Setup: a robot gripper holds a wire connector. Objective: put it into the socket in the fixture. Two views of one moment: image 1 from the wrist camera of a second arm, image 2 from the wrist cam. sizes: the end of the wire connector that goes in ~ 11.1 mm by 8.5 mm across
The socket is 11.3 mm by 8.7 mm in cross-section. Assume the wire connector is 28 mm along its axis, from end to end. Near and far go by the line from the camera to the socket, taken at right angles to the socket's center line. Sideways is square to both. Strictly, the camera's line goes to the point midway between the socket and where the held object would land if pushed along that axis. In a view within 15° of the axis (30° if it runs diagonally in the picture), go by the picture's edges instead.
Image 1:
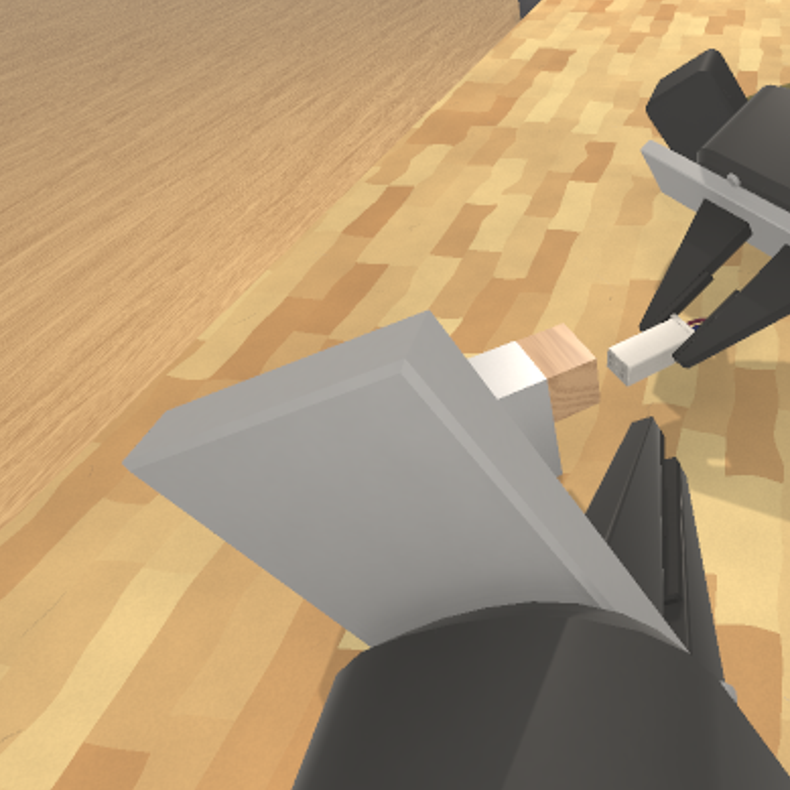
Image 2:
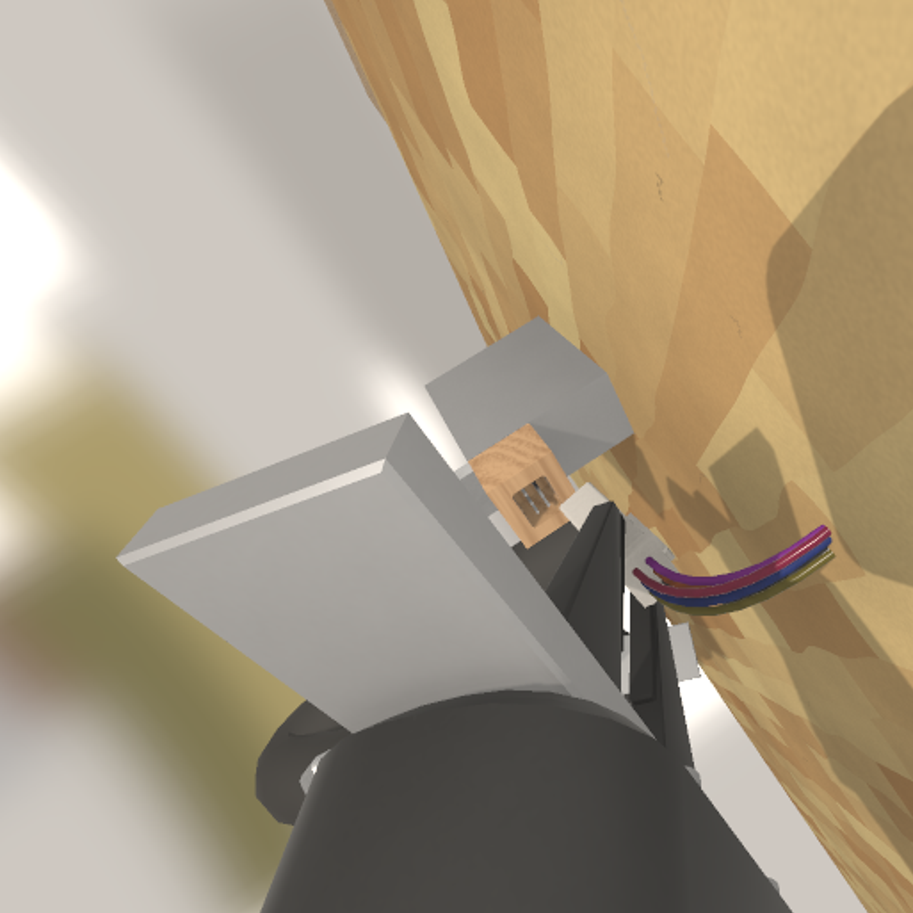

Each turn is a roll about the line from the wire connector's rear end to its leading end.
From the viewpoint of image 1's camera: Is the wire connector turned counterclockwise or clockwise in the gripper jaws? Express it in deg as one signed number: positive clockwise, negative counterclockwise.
7
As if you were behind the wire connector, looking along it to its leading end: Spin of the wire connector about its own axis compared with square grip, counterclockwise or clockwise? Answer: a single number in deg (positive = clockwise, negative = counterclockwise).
-7
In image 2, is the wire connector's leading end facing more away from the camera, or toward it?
Away
